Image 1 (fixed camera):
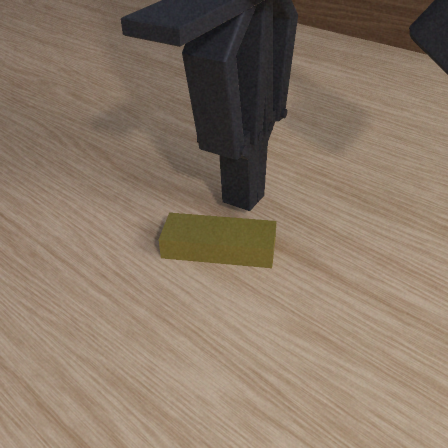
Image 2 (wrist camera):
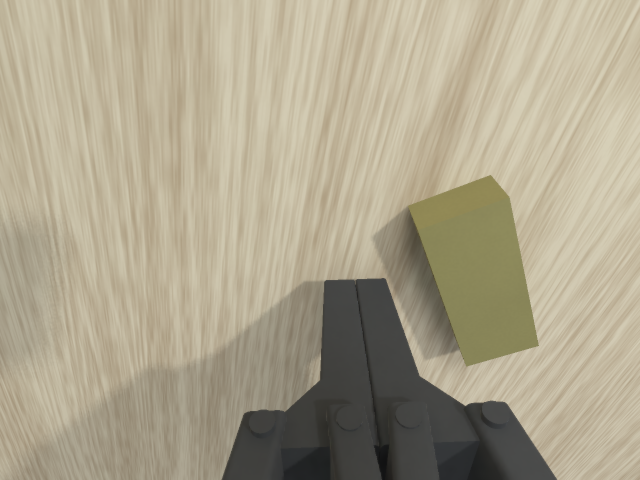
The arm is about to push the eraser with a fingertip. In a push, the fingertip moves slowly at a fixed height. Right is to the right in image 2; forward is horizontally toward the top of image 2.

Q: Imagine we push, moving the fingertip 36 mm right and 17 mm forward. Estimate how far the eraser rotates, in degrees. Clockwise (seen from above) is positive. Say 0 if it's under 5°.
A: 35
